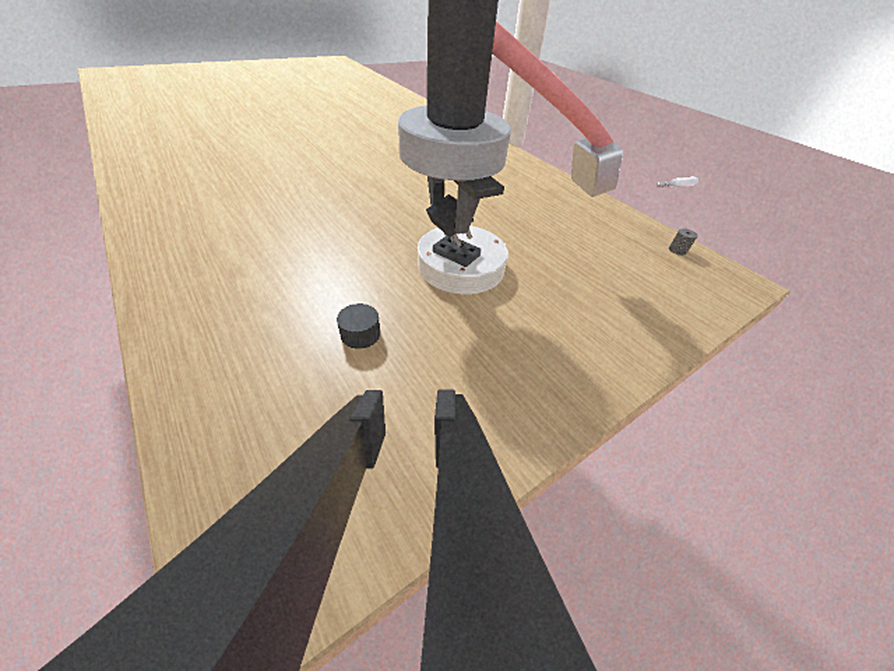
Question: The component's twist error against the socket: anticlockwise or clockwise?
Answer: The twist error is clockwise.
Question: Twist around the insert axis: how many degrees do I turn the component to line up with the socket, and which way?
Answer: 27°, counterclockwise
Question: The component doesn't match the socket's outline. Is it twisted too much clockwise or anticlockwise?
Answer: clockwise
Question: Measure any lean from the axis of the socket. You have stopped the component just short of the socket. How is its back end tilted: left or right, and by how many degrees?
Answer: Left, 24°
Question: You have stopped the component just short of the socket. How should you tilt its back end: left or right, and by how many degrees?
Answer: Right, 24°
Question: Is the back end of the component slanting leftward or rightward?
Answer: It slants leftward.
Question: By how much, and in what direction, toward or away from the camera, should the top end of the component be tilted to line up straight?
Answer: 6° away from the camera
